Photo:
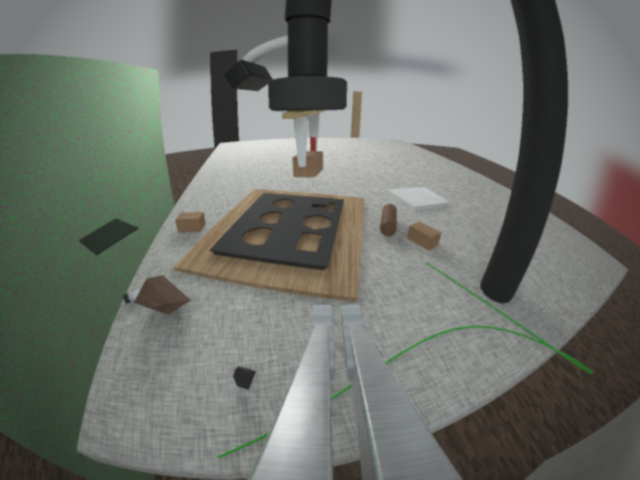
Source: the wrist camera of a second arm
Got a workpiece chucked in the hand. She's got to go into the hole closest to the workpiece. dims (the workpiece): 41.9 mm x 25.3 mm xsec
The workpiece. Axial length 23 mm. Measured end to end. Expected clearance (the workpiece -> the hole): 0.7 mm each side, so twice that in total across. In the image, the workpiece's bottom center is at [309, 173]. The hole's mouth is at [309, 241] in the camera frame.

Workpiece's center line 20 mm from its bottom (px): [308, 156]
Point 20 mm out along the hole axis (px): [309, 227]
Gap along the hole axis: 87 mm
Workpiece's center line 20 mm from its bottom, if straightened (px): [309, 156]
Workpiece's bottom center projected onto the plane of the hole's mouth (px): [308, 238]
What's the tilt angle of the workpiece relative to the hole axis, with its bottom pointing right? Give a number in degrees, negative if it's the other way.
3
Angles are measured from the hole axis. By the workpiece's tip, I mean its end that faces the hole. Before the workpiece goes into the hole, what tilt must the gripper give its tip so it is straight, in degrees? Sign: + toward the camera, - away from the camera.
-4°
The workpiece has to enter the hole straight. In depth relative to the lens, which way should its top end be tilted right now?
Toward the lens
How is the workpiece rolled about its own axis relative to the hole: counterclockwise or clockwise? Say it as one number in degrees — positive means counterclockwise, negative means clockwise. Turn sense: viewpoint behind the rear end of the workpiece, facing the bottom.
-3
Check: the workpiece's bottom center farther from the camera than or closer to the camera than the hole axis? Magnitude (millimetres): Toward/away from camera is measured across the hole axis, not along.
Unclear from this view: probably between 1 mm closer and 10 mm farther. I'd look again from closer, or from another side.
